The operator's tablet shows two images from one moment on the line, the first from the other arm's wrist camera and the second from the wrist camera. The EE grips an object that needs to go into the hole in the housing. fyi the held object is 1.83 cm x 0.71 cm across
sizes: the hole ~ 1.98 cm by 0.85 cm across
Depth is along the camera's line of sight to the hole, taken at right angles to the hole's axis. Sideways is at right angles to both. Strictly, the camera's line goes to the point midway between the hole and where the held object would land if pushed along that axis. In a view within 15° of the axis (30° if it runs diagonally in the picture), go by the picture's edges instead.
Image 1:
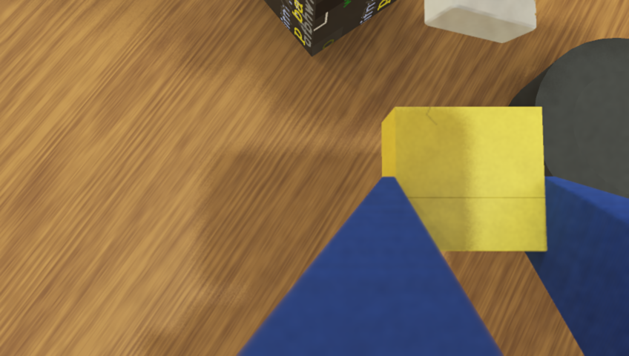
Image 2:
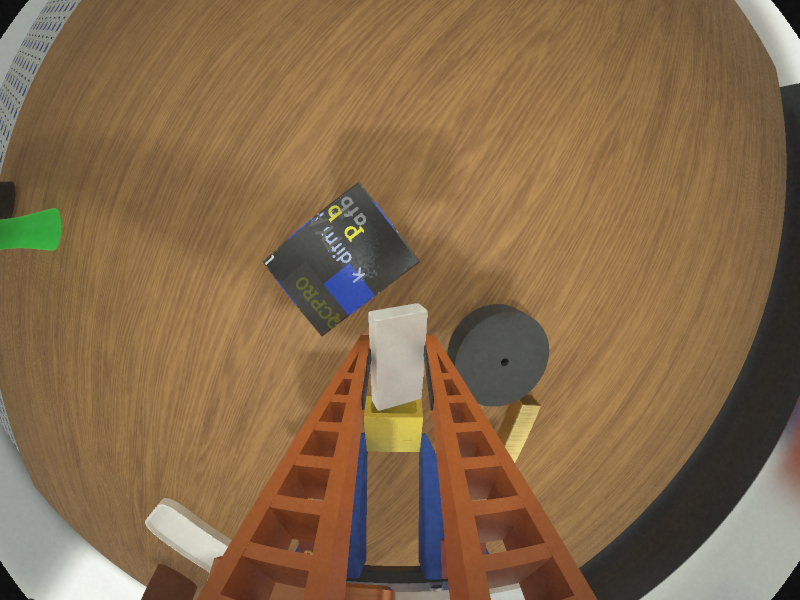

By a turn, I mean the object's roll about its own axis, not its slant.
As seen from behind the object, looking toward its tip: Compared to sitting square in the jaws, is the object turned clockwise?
No
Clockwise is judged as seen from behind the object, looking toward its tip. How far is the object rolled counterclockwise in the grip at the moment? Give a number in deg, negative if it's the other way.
24.6
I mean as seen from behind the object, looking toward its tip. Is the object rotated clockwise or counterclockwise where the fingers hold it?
Counterclockwise
